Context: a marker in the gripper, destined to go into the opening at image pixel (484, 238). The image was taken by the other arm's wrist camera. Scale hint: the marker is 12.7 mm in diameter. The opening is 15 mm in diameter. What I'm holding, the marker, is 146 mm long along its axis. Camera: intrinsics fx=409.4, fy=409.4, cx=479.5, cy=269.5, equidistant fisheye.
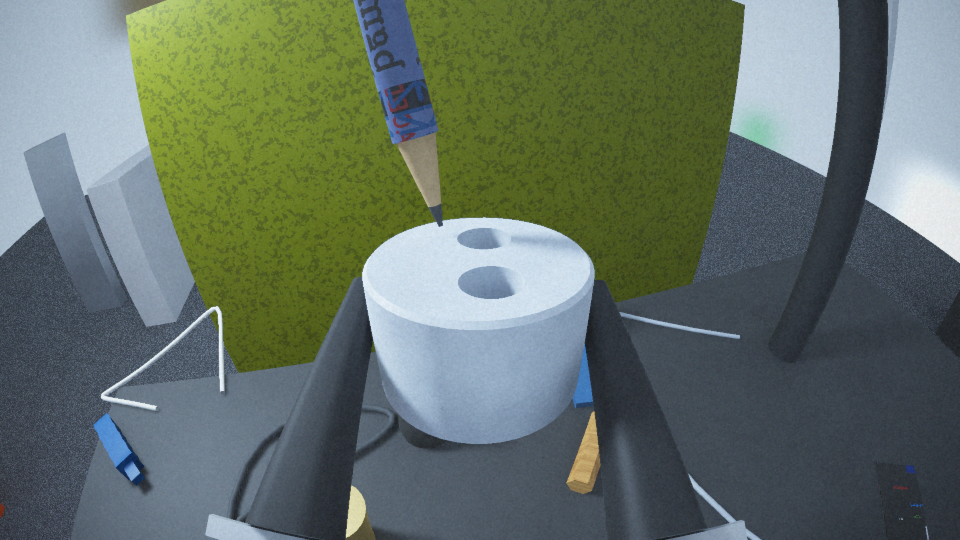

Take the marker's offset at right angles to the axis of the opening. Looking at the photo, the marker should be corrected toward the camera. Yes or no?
Yes
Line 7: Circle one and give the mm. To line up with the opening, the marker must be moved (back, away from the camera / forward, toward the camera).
Forward, toward the camera, 3.5 mm
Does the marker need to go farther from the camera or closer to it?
Closer to the camera, by 3.5 mm.
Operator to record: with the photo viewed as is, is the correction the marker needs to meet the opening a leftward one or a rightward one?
Rightward
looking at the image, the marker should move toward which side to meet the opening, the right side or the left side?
the right side
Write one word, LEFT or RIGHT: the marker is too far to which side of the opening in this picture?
LEFT
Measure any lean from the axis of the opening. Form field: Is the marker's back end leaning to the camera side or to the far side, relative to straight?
The back end leans 4° to the far side.
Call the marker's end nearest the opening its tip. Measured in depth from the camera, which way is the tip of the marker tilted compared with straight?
Toward the camera
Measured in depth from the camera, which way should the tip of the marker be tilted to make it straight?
Away from the camera
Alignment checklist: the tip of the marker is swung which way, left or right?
right
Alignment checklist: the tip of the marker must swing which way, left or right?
left
